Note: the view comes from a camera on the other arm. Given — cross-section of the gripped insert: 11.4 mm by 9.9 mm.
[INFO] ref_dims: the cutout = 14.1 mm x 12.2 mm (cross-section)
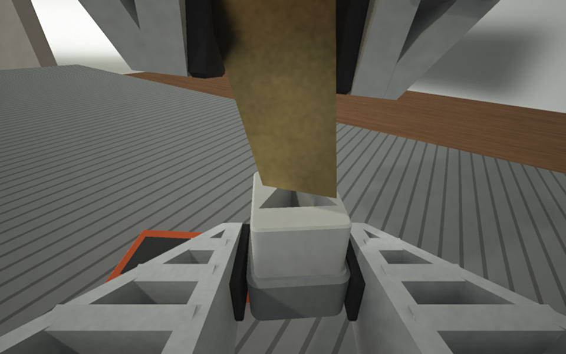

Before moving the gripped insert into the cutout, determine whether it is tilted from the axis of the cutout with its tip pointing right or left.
Right

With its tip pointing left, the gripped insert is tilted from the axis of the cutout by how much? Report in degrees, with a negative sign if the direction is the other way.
-8

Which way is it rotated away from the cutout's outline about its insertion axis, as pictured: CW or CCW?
CW

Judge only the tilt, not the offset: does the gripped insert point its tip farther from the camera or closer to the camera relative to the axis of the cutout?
Farther

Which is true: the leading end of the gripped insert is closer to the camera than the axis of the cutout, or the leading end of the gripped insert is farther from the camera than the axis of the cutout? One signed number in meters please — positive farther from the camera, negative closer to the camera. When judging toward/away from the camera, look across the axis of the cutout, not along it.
-0.005

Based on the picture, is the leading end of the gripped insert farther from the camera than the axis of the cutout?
No

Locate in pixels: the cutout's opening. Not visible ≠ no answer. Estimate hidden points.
(296, 193)

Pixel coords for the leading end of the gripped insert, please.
(304, 175)

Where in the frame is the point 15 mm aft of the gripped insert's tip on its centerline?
(291, 81)

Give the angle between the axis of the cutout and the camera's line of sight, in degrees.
55

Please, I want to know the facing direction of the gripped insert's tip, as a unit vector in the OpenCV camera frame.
[0.16, 0.70, 0.70]

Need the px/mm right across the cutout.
5.3

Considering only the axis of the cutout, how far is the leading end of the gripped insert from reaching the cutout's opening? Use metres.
0.007 m

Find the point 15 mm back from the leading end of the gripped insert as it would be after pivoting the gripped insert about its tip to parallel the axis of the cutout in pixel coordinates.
(310, 70)

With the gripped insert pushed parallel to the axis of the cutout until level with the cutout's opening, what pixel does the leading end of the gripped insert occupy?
(302, 212)

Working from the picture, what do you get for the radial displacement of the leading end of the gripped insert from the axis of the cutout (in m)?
0.006
